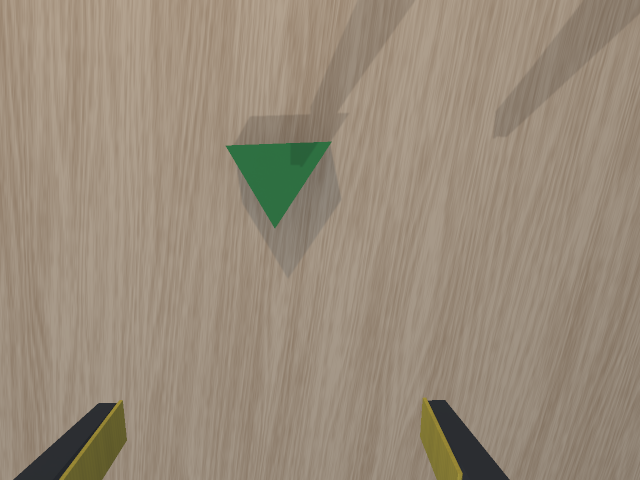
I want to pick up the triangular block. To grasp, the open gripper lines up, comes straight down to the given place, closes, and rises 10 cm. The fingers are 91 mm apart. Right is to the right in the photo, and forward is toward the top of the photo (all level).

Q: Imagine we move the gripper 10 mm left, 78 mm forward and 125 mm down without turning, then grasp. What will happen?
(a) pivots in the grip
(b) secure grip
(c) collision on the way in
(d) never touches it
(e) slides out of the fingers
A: b
